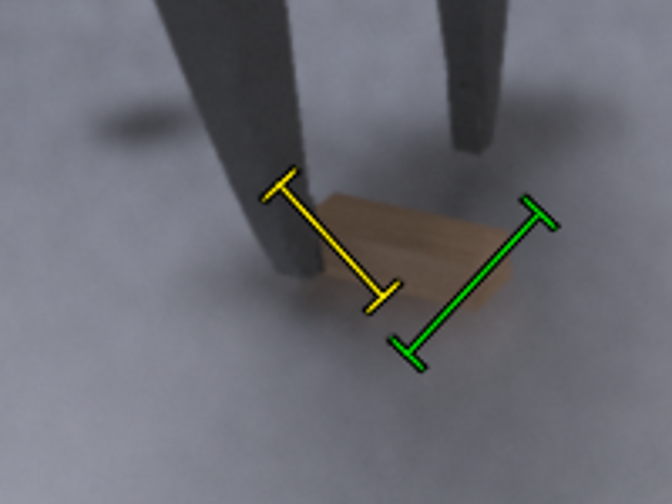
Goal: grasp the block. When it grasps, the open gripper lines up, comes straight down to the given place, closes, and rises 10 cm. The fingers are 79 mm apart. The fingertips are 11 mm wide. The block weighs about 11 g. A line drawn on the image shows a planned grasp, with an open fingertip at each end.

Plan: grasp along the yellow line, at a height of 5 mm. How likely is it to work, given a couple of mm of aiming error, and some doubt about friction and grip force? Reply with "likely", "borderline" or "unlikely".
unlikely
